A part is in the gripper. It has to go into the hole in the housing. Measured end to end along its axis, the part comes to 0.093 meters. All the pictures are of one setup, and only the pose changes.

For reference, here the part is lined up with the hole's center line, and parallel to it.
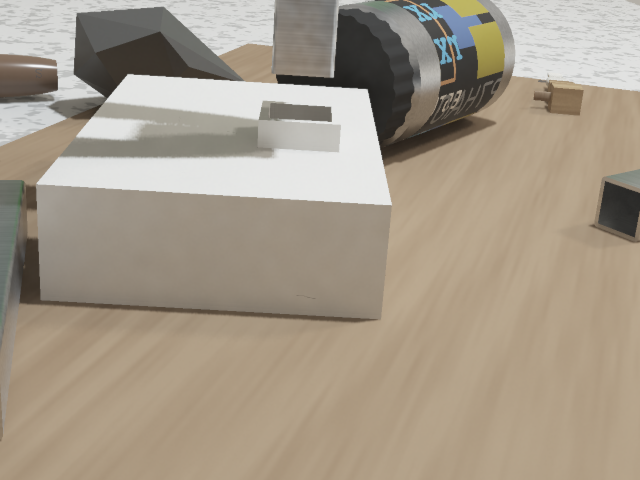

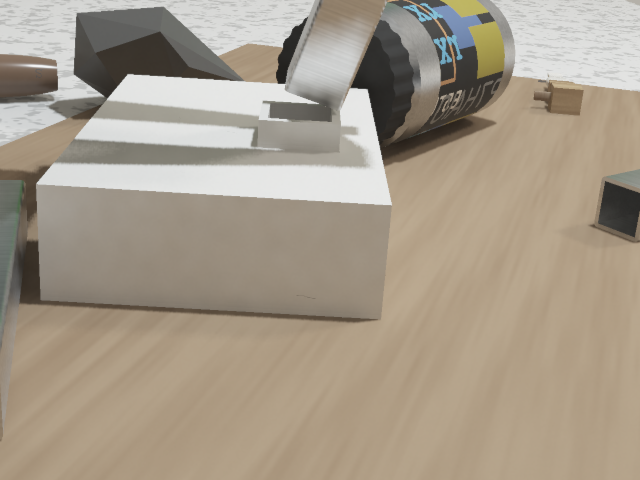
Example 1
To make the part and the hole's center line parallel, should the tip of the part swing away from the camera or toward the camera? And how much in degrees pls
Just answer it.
toward, 11 degrees
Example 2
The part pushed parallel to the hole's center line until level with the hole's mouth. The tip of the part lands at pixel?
(312, 106)
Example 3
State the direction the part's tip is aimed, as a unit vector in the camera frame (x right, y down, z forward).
[-0.36, 0.79, 0.50]

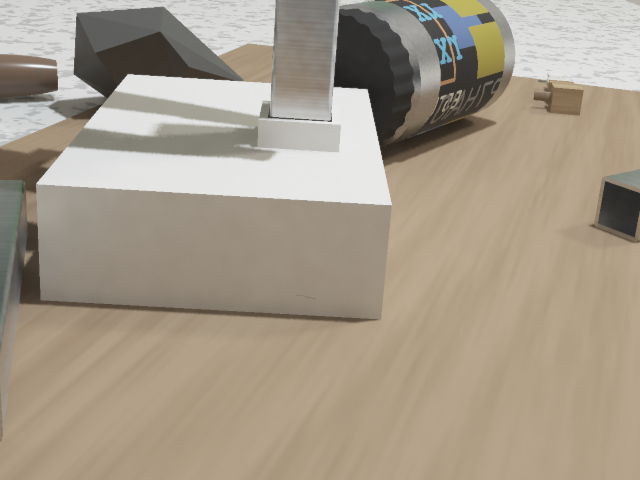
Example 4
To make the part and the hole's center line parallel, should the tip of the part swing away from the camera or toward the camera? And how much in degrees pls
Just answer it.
0 degrees
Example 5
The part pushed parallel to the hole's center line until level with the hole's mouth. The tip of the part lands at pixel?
(300, 112)
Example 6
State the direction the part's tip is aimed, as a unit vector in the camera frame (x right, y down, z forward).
[-0.07, 0.93, 0.36]

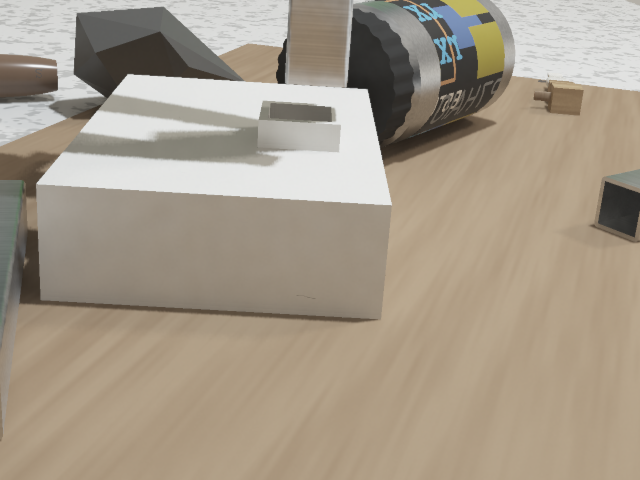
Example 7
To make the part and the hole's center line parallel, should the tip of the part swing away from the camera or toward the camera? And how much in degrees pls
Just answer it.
toward, 4 degrees
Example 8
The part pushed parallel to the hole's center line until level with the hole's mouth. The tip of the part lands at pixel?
(314, 113)
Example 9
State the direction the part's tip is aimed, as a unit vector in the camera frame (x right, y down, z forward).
[-0.06, 0.90, 0.42]
